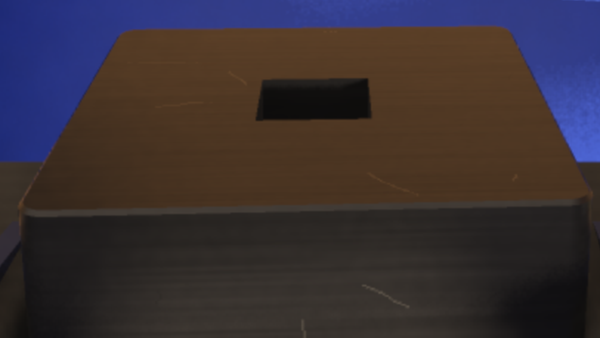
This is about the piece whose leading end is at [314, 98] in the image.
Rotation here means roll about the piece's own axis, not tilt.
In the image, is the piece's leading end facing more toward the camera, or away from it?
Toward
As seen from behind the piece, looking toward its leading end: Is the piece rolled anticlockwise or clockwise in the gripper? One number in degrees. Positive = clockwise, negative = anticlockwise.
4
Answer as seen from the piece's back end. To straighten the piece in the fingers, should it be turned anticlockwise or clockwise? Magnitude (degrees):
4° anticlockwise
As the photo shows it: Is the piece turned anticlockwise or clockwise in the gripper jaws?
Anticlockwise
